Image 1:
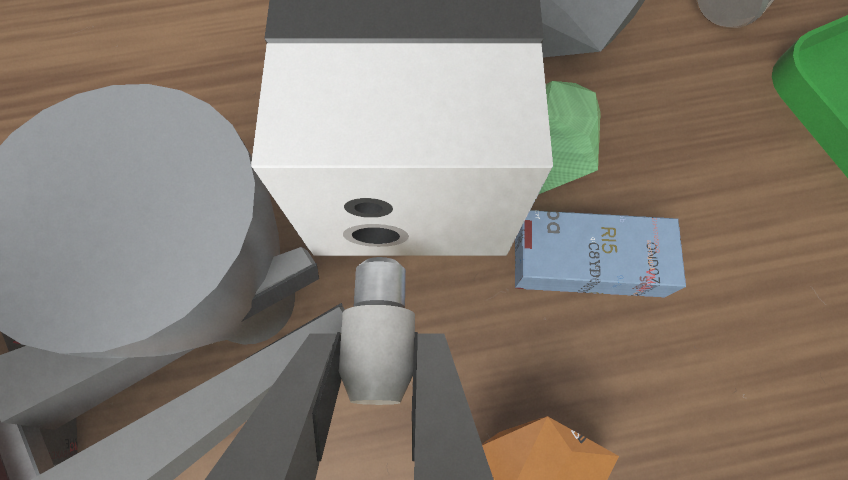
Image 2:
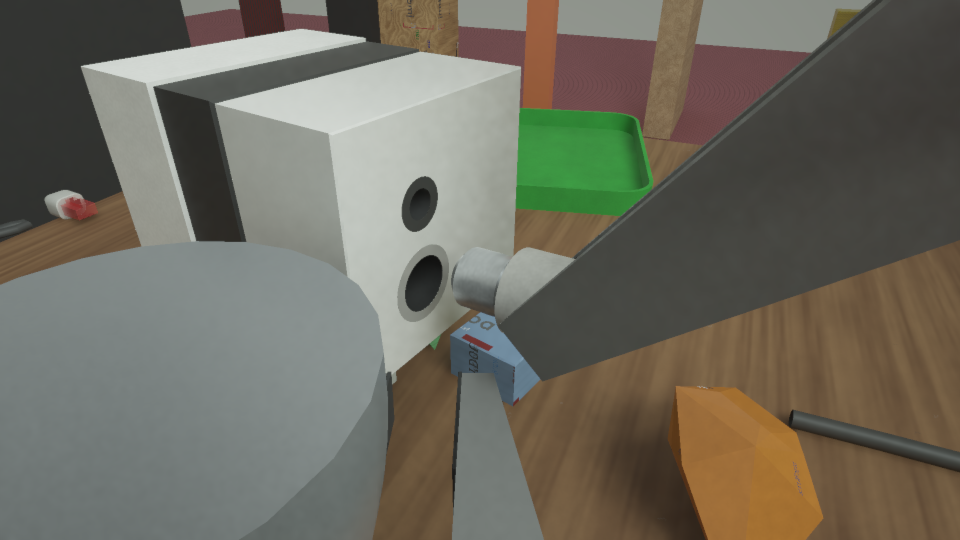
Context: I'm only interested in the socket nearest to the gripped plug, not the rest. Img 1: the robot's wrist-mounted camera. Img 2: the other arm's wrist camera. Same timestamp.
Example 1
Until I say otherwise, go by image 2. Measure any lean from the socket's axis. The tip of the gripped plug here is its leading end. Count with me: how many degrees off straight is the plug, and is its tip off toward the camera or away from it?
3 degrees, away from the camera.
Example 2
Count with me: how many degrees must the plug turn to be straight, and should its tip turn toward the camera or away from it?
3 degrees, toward the camera.
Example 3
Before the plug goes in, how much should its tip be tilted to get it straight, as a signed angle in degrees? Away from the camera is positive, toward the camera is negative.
-3°
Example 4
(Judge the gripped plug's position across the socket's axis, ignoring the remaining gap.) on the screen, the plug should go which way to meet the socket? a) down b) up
a
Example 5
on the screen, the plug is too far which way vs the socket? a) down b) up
b
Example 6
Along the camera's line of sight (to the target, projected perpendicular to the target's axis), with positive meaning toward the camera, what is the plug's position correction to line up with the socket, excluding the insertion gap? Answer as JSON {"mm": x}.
{"mm": -1.2}
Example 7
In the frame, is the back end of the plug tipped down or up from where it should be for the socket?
up
